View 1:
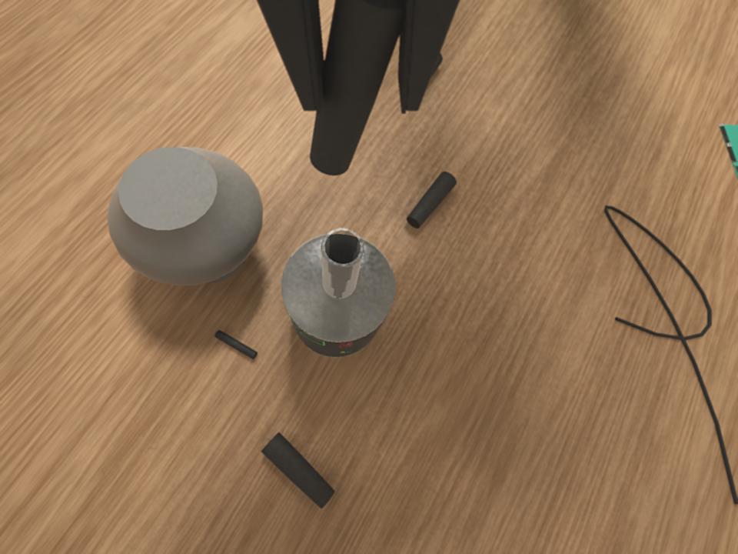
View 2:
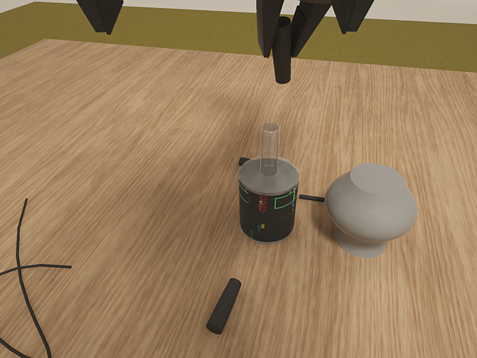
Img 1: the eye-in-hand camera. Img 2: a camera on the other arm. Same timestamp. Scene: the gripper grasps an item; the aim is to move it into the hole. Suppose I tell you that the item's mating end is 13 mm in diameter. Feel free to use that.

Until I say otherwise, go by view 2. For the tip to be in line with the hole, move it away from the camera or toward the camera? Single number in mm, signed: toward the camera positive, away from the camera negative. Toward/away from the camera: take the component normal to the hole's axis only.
-5.4
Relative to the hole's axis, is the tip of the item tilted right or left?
Right
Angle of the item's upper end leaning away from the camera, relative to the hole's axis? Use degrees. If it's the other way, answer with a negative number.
-14
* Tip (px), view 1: [330, 159]
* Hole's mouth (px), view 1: [342, 246]
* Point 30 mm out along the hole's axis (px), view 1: [346, 210]
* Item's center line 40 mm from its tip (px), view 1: [369, 12]
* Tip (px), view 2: [283, 79]
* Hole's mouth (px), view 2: [270, 127]
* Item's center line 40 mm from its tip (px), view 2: [280, 28]
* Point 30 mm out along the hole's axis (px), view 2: [272, 93]
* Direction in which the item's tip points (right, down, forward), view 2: [0.14, 0.61, 0.78]
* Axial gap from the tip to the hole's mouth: 44.2 mm
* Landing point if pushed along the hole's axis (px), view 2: [279, 130]
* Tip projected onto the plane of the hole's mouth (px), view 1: [329, 227]
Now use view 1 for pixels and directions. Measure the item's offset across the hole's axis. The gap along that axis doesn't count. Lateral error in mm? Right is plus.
-5.3 mm
